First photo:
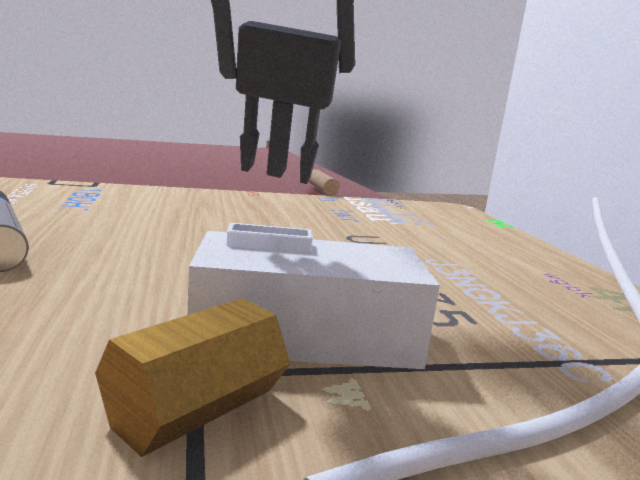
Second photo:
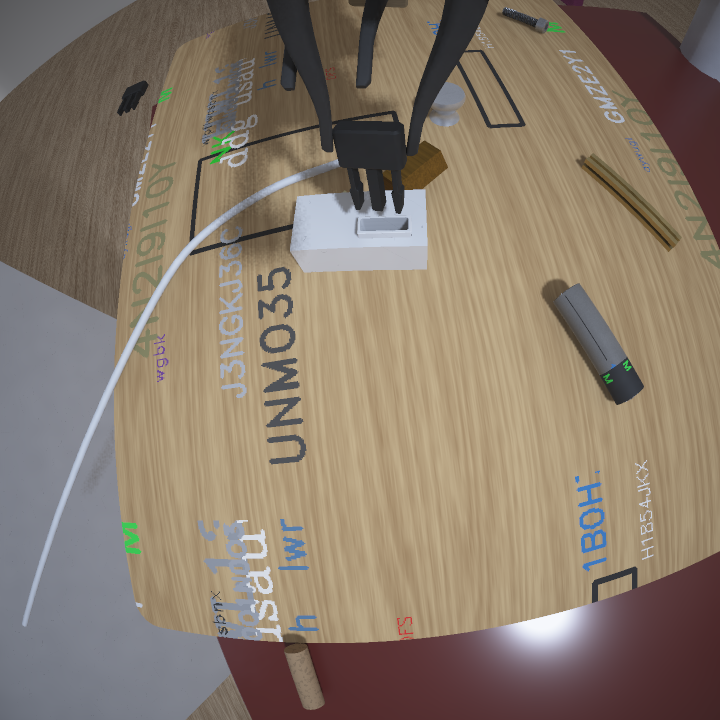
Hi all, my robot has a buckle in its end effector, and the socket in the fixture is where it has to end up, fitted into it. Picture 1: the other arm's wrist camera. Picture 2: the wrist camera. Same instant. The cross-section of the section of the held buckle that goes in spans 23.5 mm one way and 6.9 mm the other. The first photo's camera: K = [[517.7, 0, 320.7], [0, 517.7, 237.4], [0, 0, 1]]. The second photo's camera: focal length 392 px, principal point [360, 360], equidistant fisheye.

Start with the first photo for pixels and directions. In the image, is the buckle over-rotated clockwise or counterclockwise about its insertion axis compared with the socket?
clockwise
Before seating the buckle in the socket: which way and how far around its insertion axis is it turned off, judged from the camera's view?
clockwise 12.4°
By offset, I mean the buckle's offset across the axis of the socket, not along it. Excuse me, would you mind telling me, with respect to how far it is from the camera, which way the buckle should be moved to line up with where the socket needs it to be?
Nearer the camera
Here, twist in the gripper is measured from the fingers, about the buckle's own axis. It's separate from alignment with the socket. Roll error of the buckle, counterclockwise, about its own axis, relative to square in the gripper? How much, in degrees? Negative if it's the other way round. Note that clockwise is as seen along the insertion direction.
-14.8
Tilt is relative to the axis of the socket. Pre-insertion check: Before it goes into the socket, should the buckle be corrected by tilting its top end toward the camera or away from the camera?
Its top end should be tilted 15.3° away from the camera.
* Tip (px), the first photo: [276, 173]
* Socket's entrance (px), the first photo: [270, 230]
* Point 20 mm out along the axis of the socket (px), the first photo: [275, 167]
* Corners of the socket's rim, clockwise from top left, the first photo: [233, 223], [307, 230], [308, 236], [231, 230]
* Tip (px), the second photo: [379, 206]
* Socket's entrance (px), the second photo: [384, 224]
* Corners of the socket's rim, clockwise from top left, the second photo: [360, 218], [408, 217], [408, 230], [359, 231]
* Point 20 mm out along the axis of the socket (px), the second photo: [380, 200]
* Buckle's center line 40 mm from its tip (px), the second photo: [367, 130]
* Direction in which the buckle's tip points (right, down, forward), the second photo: [0.15, 0.47, 0.87]
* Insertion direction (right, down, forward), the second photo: [0.15, 0.22, 0.97]
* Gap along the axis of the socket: 0.0181 m
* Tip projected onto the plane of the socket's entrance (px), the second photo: [383, 227]
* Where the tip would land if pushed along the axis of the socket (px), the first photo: [271, 228]
